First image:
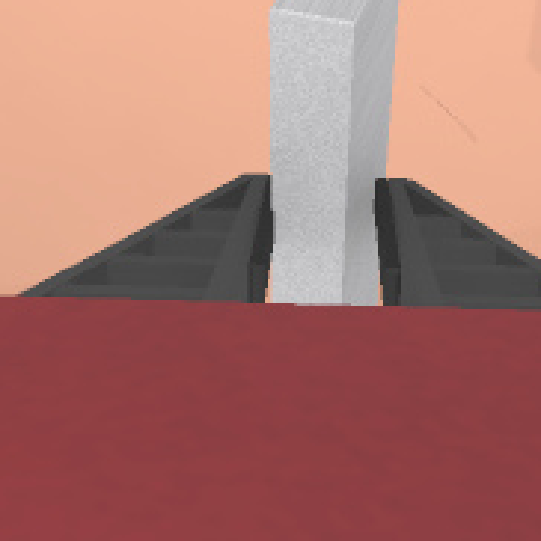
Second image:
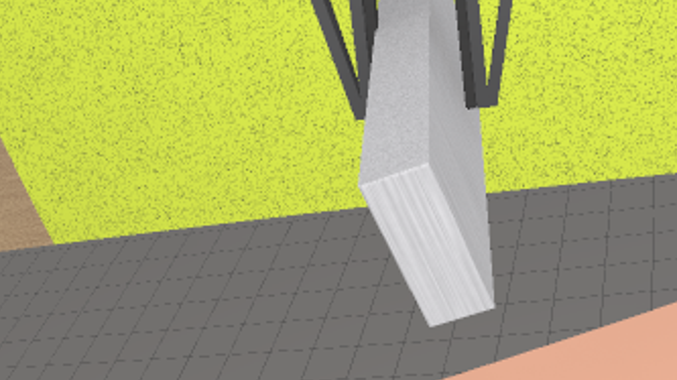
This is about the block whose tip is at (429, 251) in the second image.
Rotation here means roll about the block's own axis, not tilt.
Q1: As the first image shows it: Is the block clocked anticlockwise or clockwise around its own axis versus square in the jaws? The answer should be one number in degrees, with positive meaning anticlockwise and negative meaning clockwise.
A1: -15
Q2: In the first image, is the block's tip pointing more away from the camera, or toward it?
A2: away
